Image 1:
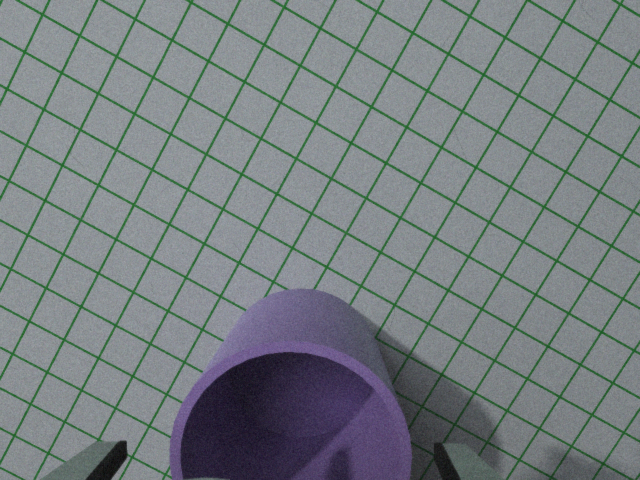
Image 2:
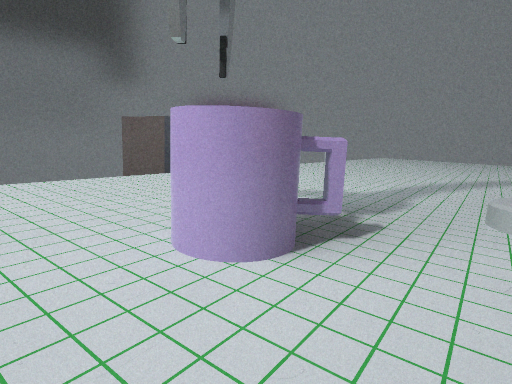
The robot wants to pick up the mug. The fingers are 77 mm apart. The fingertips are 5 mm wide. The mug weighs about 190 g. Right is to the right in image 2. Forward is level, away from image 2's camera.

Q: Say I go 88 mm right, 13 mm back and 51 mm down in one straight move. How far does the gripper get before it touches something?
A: All the way
